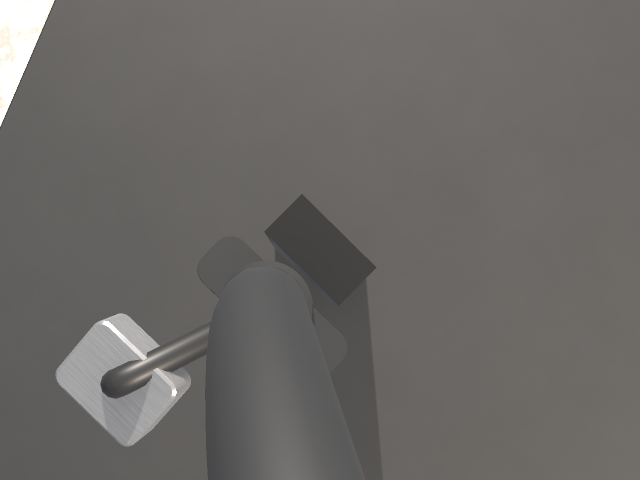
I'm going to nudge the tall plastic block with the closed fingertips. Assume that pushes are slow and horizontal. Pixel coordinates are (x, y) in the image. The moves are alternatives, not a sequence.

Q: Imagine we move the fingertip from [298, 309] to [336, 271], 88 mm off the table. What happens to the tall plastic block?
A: It starts to tip over.

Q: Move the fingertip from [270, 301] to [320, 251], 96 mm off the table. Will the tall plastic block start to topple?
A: Yes
